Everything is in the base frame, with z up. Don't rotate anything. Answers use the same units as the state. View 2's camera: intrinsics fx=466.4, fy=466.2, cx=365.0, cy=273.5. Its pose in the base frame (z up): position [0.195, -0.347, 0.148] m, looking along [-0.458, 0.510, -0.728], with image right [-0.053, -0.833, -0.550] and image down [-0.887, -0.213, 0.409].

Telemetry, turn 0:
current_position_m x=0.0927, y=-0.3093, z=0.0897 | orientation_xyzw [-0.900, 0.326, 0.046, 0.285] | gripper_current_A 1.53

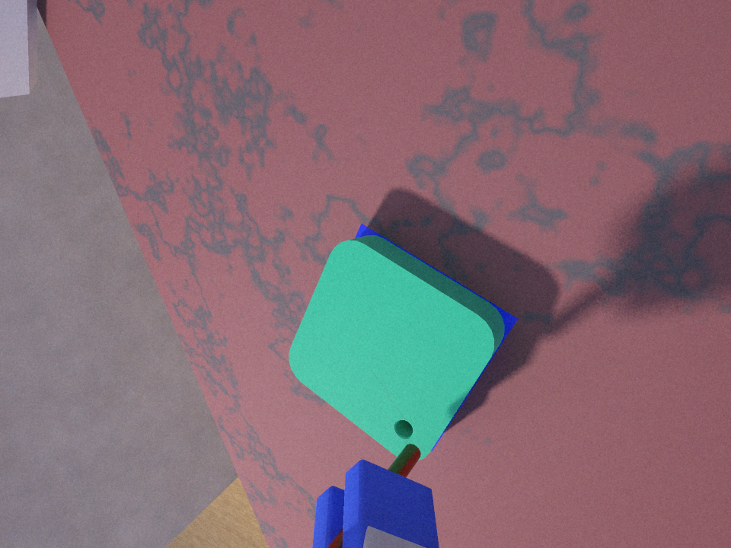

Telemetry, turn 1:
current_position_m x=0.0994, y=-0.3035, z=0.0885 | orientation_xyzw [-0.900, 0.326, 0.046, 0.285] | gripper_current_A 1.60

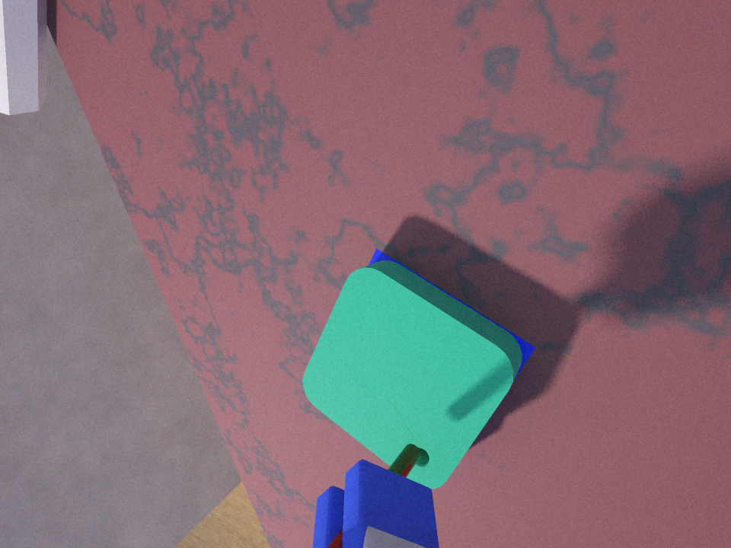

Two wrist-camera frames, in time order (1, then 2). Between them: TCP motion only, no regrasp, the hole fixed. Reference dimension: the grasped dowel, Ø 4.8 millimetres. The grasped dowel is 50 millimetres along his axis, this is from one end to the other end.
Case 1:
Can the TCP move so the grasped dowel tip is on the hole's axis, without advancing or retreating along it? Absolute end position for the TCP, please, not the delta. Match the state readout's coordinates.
x=0.0942, y=-0.3039, z=0.0899
